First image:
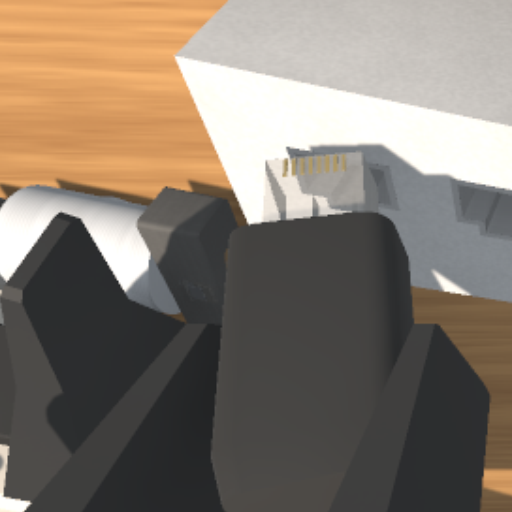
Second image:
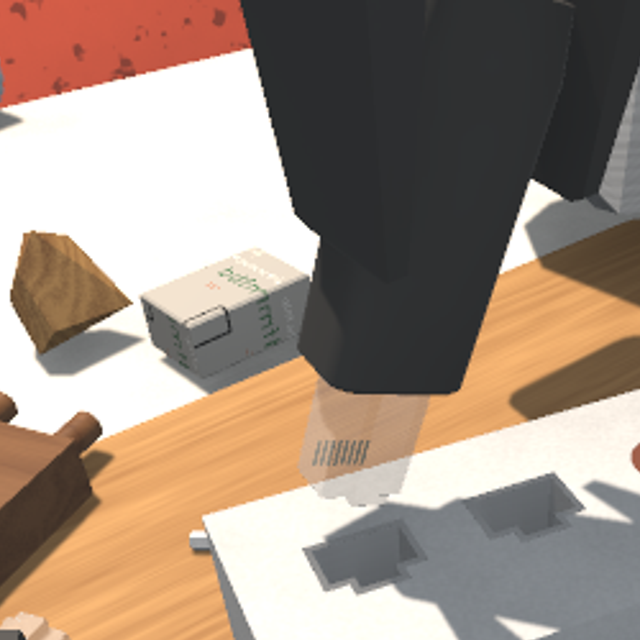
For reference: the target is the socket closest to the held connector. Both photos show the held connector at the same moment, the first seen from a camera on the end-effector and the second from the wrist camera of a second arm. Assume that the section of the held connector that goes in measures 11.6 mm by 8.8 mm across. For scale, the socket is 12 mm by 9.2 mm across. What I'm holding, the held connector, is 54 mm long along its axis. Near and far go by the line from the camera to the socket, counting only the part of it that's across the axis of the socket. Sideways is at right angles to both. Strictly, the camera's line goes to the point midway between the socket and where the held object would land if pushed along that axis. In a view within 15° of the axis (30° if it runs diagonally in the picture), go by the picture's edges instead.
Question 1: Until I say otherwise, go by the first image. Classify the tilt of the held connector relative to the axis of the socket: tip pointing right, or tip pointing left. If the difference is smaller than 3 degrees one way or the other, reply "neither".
left
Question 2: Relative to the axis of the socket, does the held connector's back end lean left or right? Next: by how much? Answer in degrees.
17 degrees right
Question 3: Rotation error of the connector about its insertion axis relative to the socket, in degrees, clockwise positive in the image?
-7
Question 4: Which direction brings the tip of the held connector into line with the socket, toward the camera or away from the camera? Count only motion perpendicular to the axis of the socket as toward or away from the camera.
away
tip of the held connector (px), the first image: (324, 173)
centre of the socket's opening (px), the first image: (345, 180)
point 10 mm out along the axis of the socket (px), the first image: (318, 223)
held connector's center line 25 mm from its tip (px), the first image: (324, 304)
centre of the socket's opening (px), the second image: (364, 554)
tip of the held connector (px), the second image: (348, 482)
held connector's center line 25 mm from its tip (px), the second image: (402, 286)
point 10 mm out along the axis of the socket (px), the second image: (358, 490)
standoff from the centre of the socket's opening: 6 mm
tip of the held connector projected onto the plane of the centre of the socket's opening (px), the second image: (353, 521)
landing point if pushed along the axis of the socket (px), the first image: (341, 146)
